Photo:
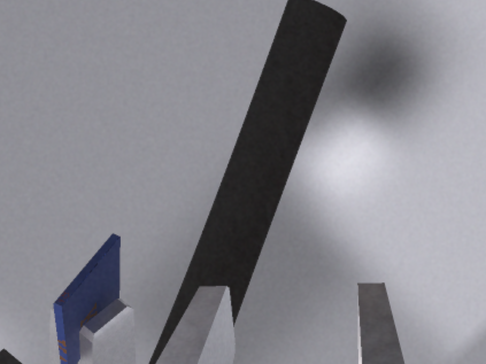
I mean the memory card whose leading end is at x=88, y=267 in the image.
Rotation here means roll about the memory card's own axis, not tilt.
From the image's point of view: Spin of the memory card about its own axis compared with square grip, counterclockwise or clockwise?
Counterclockwise
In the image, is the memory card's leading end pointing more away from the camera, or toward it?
Toward
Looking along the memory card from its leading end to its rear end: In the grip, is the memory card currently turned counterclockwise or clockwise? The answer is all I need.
Counterclockwise
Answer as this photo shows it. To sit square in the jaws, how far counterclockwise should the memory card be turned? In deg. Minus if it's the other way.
-14
